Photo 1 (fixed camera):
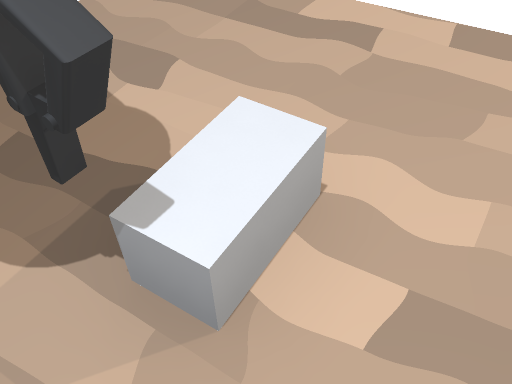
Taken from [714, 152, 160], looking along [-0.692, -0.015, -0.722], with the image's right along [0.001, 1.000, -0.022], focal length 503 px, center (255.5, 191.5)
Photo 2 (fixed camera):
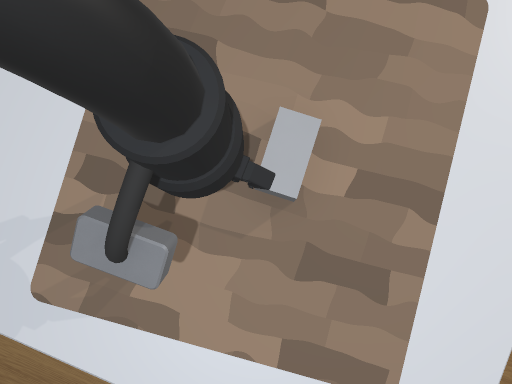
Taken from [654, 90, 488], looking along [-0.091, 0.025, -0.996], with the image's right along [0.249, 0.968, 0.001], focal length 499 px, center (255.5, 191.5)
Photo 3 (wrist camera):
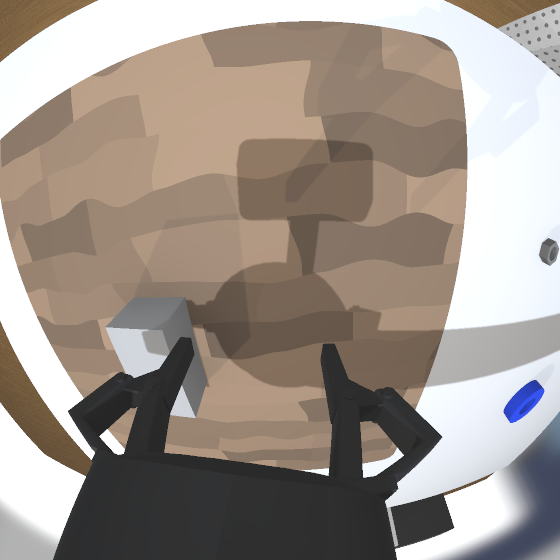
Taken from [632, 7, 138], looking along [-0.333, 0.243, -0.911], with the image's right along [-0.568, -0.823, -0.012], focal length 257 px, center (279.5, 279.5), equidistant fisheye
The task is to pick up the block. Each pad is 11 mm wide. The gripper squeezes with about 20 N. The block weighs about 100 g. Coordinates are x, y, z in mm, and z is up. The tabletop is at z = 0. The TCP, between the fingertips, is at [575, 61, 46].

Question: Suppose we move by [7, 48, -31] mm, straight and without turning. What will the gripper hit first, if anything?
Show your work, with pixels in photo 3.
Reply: Path of the gripper's tip: [255, 350] to [194, 341]
Height above the table: 46 mm to 15 mm
After 18 mm, a finger hits the block at [168, 349].
Answer: The block

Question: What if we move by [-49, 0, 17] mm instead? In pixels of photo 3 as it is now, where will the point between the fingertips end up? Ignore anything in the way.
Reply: [311, 428]

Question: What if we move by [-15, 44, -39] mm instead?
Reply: [223, 355]

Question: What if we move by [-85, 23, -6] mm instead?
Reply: [306, 434]

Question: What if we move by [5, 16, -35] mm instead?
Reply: [234, 319]

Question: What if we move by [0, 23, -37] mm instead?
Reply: [231, 327]

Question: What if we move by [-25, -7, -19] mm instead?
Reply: [296, 351]

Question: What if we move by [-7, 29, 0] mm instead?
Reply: [221, 381]
